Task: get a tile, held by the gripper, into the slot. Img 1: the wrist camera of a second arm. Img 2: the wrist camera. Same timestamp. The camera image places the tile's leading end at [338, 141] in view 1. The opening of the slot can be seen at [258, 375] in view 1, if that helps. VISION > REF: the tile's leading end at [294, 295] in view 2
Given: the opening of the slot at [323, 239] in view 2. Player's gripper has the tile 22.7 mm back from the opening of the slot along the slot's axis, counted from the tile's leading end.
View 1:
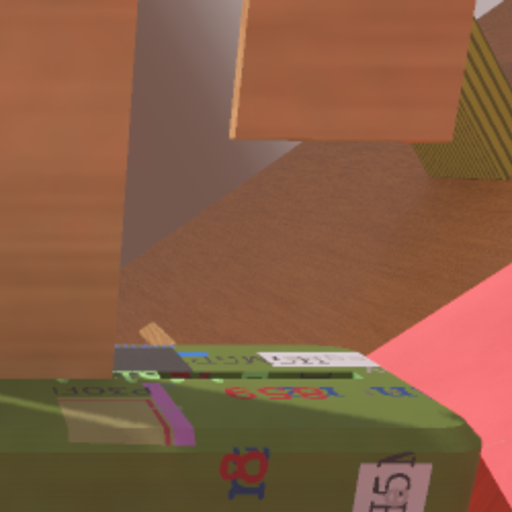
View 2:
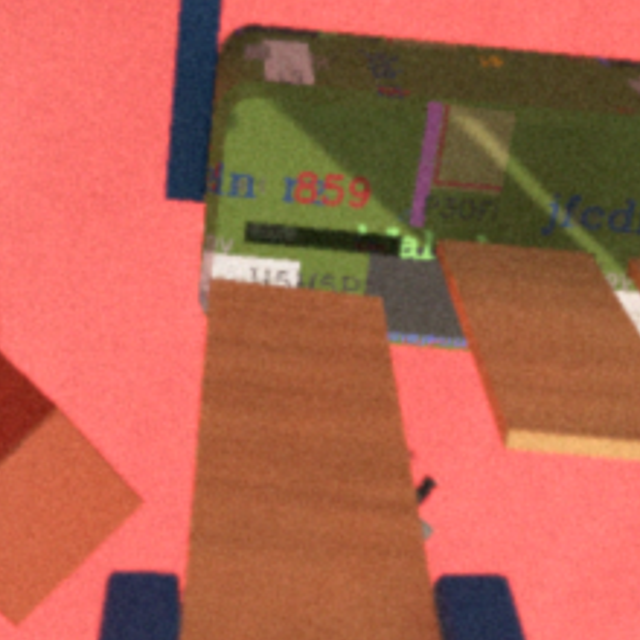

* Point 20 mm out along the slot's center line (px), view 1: [284, 170]
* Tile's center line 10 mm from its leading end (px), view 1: [354, 23]
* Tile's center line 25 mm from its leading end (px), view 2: [299, 395]
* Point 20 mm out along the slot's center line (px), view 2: [331, 296]
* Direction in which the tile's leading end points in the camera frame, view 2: [0.04, -0.52, 0.85]
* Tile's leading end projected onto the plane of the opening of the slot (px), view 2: [289, 230]
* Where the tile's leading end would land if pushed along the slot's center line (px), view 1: [305, 377]
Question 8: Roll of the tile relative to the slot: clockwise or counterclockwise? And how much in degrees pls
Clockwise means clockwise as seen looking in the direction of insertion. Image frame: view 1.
2 deg clockwise
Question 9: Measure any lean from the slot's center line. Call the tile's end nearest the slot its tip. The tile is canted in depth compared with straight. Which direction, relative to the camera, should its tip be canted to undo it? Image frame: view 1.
Away from the camera
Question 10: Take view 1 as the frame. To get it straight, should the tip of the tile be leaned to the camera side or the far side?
Lean it 2° to the far side.
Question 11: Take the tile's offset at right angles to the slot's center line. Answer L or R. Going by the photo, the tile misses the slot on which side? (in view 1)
R
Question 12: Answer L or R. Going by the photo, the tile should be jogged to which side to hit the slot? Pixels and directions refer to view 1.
L
